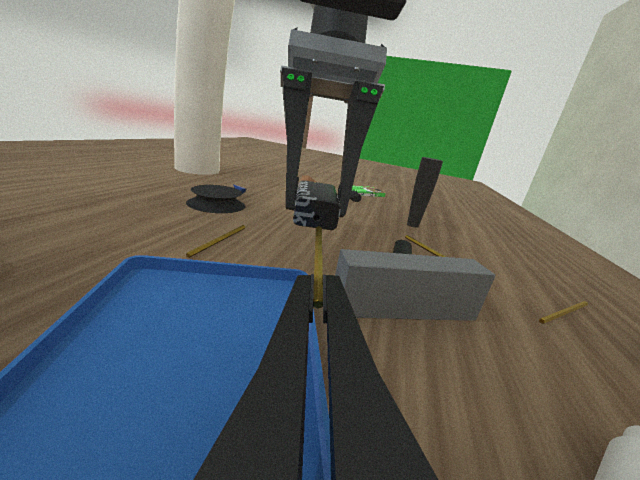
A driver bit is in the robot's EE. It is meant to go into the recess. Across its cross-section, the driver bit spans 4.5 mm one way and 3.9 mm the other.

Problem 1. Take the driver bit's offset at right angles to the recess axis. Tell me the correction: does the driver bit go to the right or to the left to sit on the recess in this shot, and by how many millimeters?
To the left, 1.2 millimeters
